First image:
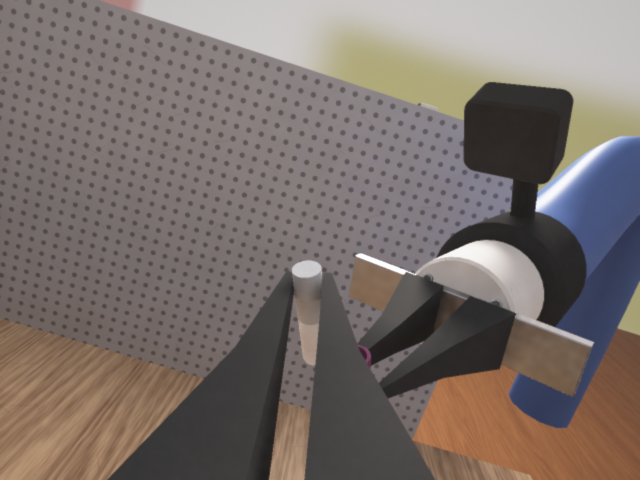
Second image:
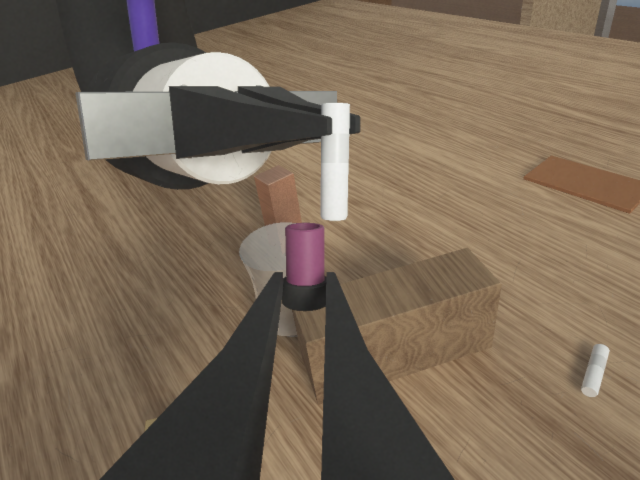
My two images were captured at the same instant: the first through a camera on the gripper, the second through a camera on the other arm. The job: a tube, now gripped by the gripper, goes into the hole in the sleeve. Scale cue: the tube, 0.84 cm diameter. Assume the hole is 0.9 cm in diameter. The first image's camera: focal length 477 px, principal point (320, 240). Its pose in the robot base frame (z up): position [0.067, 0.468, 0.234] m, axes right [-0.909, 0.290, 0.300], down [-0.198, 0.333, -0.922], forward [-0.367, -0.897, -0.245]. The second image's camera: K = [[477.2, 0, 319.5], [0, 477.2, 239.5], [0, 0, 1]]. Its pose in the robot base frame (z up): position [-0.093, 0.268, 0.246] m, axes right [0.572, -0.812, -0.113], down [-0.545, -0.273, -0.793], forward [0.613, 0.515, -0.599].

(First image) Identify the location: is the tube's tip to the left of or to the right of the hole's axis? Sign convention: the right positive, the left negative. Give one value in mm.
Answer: -11.9

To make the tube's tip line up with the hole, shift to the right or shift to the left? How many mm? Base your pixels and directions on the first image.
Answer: right, 11.9 mm

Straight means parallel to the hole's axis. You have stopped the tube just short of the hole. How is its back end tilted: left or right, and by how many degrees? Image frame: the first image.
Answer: Left, 3°

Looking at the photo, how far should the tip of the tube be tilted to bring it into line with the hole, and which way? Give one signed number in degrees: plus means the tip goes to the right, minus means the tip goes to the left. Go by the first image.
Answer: -3°

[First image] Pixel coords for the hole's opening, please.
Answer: (353, 355)

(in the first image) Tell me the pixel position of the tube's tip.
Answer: (316, 356)

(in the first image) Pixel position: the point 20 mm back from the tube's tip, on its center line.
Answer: (310, 308)

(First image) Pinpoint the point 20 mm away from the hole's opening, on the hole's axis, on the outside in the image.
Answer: (353, 305)

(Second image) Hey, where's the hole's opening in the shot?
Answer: (304, 226)

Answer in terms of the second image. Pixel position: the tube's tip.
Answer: (333, 218)

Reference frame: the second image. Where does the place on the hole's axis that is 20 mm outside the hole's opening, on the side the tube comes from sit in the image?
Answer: (303, 157)

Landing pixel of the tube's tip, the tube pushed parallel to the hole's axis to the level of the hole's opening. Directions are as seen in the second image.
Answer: (333, 220)

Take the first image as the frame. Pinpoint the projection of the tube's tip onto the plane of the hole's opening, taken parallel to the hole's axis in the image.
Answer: (316, 358)

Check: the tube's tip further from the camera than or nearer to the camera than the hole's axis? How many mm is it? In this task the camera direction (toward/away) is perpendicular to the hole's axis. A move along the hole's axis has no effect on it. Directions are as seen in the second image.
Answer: further, 8.0 mm

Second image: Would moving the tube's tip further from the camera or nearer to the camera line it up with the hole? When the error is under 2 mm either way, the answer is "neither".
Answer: nearer

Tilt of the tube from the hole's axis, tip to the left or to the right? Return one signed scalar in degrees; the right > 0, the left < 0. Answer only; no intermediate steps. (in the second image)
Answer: -1
